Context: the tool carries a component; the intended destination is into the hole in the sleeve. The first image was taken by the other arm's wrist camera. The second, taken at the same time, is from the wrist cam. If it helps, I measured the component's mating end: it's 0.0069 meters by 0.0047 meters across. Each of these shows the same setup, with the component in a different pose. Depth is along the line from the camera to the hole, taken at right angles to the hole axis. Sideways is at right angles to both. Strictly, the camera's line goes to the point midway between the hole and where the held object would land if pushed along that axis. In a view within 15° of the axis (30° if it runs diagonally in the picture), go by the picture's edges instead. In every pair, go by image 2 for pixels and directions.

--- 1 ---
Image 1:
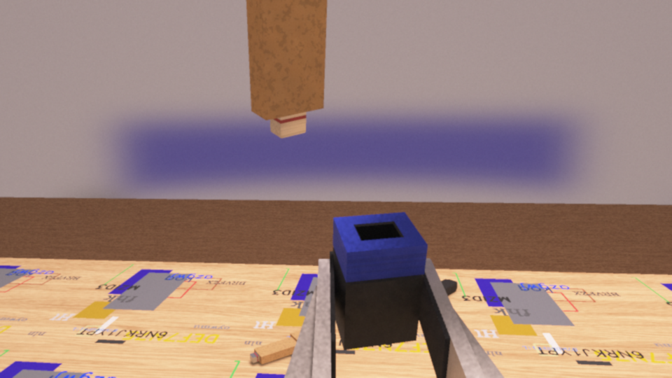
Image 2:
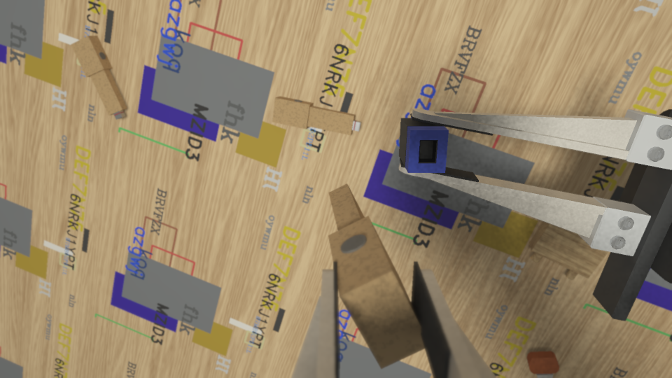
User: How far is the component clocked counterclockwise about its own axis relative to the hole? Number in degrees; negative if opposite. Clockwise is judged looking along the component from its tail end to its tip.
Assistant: 26
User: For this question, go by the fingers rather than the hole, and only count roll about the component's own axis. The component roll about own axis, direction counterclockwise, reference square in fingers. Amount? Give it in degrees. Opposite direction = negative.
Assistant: 26
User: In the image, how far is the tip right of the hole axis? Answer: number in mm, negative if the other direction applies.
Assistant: -32
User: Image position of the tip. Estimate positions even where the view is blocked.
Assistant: (346, 201)
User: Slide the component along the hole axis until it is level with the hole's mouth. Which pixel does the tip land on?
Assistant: (345, 190)

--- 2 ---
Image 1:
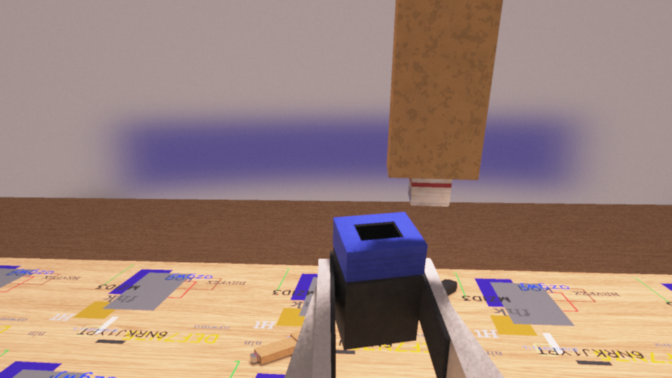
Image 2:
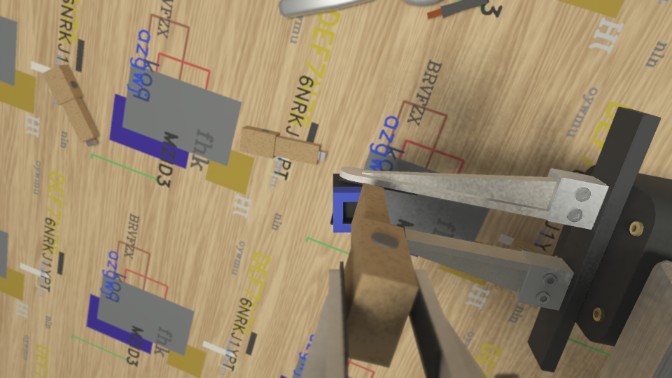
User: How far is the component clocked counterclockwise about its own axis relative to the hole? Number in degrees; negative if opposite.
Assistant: -14
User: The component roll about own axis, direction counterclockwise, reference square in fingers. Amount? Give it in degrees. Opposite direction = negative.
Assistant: -14
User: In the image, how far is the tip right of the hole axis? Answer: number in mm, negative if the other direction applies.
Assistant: 6
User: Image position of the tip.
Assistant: (366, 200)
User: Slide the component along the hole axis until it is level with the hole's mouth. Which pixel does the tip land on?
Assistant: (364, 192)
